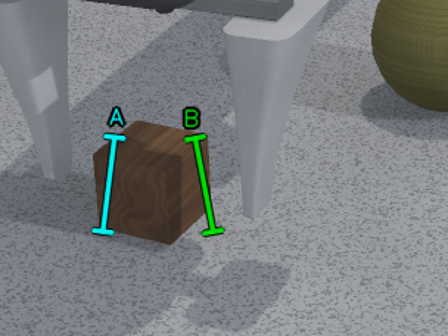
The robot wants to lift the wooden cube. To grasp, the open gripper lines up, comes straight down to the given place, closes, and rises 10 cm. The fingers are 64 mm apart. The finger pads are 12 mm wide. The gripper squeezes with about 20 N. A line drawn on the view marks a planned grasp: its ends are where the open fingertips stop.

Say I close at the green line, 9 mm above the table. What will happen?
It slips out as the fingers close.
